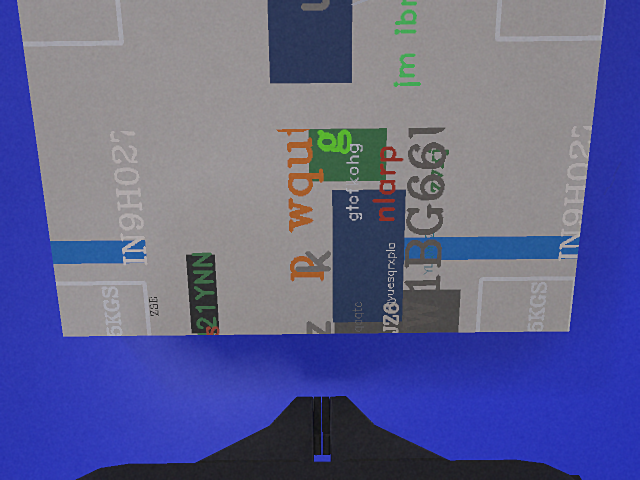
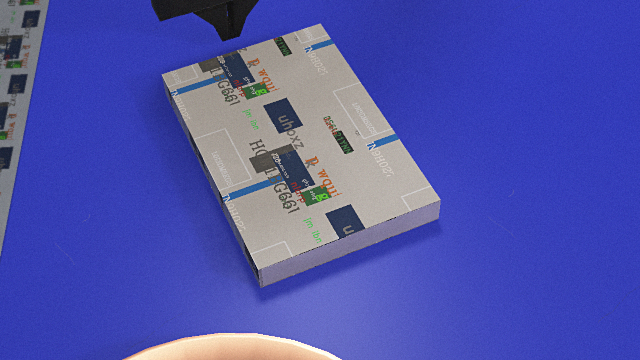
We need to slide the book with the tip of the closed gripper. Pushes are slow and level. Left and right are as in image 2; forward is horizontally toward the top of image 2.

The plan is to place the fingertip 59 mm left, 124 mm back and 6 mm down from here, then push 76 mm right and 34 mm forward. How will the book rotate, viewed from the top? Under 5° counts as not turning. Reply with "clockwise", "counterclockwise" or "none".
clockwise
